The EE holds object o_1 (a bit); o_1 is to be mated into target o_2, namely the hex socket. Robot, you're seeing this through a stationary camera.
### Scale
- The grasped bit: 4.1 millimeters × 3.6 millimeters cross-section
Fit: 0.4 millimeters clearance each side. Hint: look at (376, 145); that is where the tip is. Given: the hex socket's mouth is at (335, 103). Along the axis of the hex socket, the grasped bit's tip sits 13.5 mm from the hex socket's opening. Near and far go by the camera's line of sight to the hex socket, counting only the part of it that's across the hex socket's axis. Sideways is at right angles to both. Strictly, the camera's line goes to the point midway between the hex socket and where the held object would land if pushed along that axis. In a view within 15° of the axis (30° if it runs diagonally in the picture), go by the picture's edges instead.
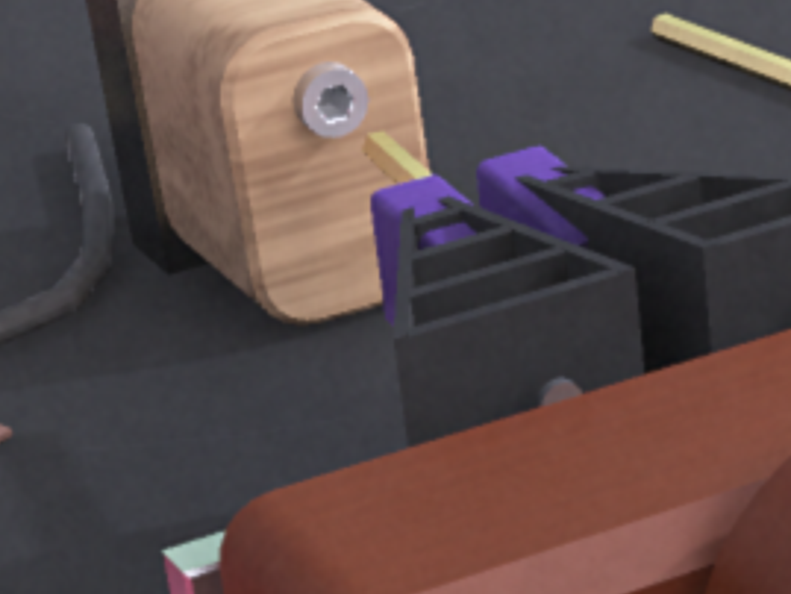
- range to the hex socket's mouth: 53.1 cm
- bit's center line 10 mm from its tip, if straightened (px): (413, 173)
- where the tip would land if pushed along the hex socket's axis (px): (329, 109)
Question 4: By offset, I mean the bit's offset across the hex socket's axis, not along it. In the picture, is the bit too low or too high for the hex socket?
It's too low in the picture.
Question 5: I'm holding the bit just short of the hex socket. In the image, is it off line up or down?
down
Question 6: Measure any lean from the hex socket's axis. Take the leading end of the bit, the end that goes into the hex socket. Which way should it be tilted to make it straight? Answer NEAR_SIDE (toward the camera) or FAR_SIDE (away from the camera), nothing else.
NEAR_SIDE
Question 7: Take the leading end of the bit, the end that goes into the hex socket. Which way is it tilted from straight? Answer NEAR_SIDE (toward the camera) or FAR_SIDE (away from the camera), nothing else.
FAR_SIDE
